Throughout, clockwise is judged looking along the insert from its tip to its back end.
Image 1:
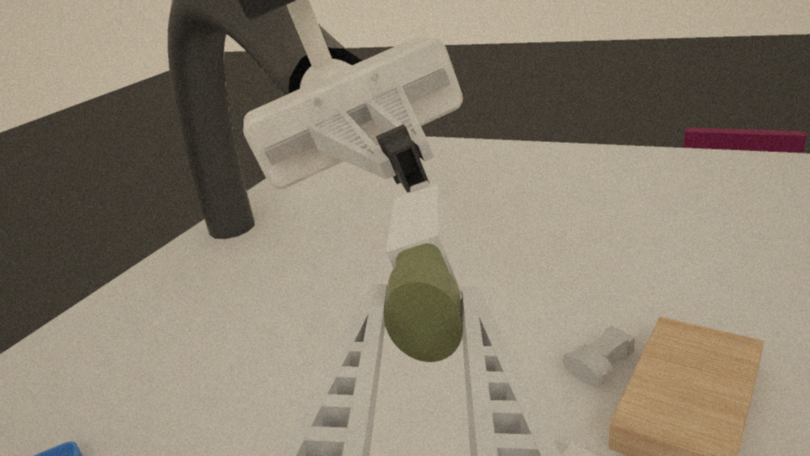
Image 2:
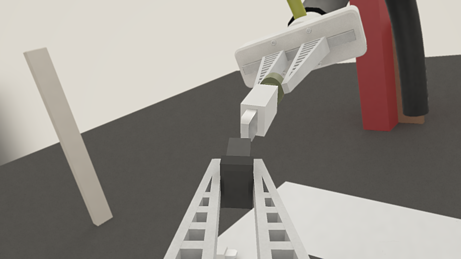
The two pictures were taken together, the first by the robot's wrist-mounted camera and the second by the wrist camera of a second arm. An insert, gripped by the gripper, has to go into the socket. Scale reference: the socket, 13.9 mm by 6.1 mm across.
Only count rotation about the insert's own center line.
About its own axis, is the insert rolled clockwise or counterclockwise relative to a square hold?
Clockwise
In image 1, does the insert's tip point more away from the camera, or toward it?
Away
